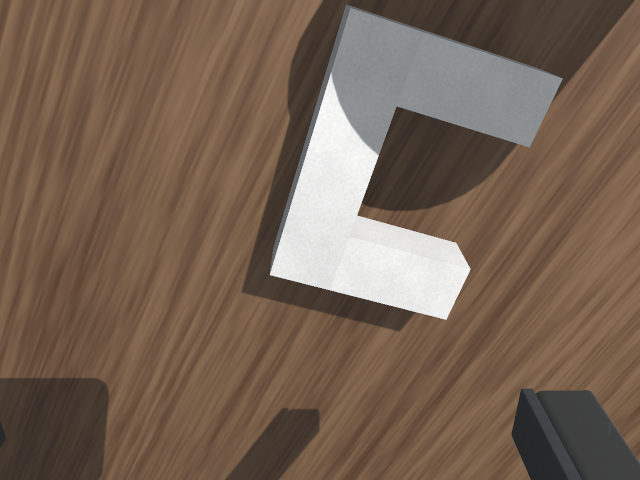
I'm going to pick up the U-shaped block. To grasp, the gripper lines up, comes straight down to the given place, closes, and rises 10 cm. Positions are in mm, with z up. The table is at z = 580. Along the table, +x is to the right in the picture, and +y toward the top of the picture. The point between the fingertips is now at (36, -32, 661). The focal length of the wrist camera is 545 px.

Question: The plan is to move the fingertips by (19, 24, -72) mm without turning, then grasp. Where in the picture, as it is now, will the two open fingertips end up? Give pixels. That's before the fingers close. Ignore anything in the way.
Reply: (167, 174) and (507, 174)

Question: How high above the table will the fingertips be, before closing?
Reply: 9 mm

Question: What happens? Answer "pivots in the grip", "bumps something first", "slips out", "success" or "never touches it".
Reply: success

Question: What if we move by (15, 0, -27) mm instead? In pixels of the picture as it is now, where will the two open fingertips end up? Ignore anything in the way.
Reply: (119, 331) and (536, 329)
